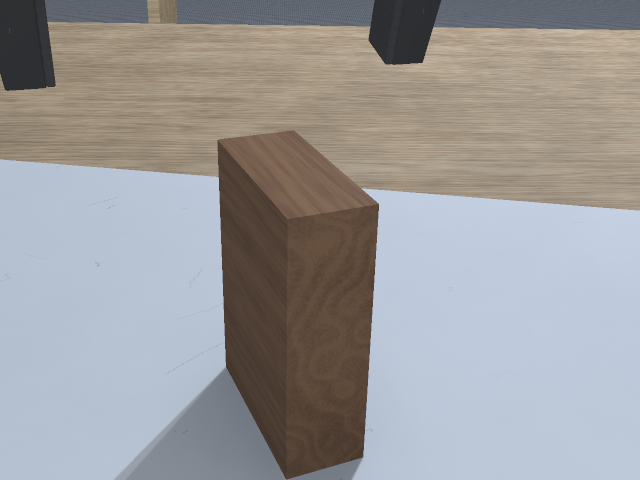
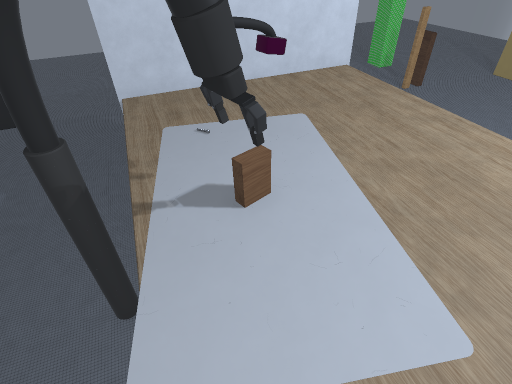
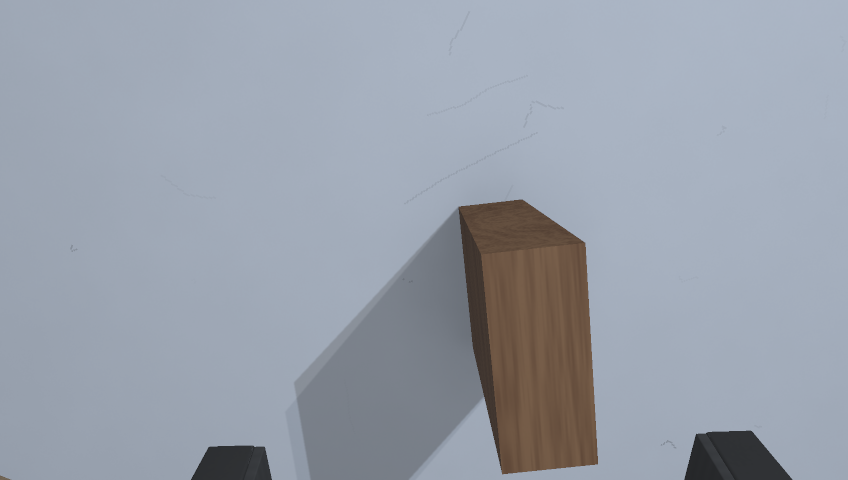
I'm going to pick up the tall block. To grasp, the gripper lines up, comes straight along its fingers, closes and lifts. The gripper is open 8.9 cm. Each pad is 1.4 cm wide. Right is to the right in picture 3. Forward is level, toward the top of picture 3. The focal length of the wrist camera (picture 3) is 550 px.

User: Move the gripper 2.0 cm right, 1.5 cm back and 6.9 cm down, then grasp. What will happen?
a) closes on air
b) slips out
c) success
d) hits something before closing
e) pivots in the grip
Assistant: c

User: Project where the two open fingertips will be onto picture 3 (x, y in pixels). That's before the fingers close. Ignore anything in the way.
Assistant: (385, 385) and (645, 377)

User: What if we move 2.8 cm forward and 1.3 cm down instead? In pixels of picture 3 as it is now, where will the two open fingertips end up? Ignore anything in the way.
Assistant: (279, 324) and (673, 312)

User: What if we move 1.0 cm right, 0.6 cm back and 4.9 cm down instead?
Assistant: (348, 389) and (641, 380)

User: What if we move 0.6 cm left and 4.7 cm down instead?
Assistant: (293, 374) and (593, 365)

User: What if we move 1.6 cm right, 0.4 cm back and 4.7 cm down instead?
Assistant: (367, 385) and (664, 376)

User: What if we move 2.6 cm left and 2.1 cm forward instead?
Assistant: (138, 379) and (570, 366)

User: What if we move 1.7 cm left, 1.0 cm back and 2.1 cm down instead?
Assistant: (228, 455) and (578, 445)

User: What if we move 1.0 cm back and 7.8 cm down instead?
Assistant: (331, 361) and (581, 354)

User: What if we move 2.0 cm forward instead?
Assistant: (265, 383) and (697, 371)
